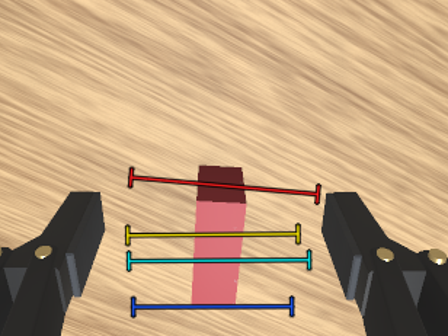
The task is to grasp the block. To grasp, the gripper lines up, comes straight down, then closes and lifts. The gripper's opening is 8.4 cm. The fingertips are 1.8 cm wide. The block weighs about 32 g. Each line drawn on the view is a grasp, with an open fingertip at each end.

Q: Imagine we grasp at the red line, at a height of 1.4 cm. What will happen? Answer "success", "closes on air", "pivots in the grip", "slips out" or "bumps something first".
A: success
